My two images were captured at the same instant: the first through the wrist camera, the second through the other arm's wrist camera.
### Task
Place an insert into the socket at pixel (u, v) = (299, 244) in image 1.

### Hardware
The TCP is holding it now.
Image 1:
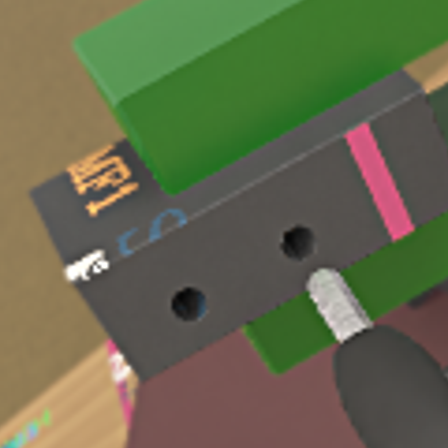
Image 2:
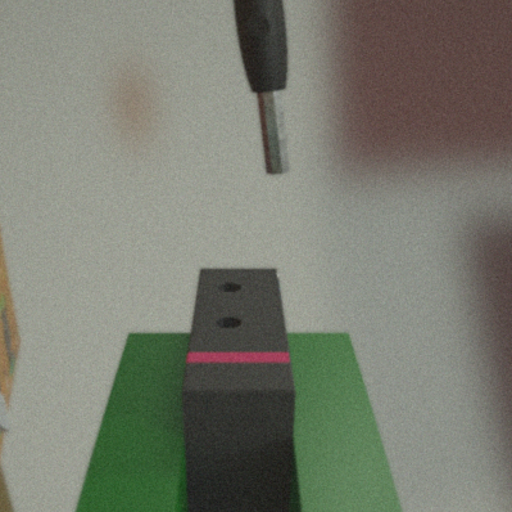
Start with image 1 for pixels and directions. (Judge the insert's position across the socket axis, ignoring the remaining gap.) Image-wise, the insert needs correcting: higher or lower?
Lower
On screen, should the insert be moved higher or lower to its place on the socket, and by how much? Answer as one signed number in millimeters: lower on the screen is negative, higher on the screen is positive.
-6.9 mm
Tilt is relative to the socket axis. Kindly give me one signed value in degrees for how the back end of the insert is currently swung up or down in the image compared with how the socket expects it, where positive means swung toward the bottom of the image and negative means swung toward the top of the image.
+7°
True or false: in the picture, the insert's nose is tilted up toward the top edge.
True
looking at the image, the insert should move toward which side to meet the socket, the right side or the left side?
the right side
